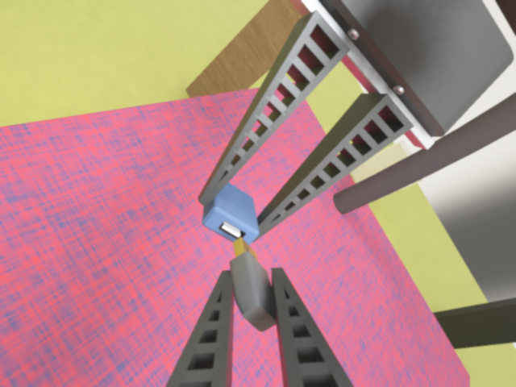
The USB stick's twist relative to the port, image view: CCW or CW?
CW

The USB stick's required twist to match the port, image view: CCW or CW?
CCW

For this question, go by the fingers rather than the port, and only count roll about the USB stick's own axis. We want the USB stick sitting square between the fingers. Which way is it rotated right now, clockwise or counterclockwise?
Right now it's rotated counterclockwise, by 31°.

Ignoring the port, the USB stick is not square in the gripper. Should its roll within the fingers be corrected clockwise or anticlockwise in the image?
Clockwise

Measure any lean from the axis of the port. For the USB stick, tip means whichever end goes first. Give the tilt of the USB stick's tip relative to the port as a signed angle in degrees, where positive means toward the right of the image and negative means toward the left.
-5°

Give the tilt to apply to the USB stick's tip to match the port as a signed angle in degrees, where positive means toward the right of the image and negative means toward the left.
+5°

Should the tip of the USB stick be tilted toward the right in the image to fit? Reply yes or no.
yes

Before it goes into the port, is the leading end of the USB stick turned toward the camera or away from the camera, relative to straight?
toward

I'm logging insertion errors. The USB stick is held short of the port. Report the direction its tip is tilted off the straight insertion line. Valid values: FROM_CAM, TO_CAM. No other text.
TO_CAM

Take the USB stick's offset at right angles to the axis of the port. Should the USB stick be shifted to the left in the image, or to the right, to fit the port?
It should be shifted to the left.

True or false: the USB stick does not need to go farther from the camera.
False
